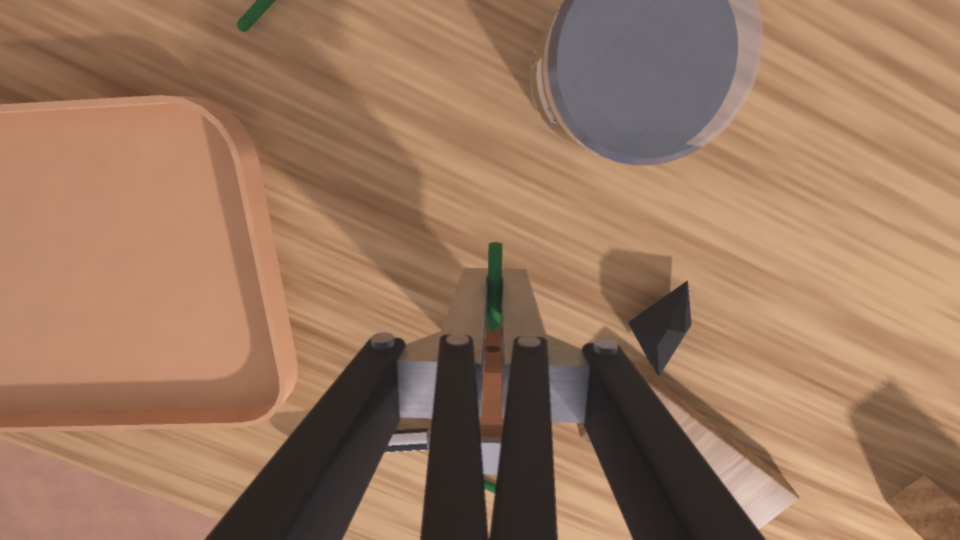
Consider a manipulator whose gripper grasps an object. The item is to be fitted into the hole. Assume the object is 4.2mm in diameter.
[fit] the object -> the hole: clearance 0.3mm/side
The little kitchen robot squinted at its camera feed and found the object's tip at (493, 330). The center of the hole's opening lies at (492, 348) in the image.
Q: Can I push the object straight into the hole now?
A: Yes. It's lined up and straight, so guide it straight in.

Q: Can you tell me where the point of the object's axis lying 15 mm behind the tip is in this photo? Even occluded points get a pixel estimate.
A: (494, 285)

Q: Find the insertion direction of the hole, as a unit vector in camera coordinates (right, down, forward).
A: [-0.02, 0.95, 0.32]

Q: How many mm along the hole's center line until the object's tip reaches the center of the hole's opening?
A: 6 mm

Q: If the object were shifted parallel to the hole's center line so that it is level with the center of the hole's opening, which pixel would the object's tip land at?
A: (493, 348)

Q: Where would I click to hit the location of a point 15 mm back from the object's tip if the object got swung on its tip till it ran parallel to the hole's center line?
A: (494, 285)
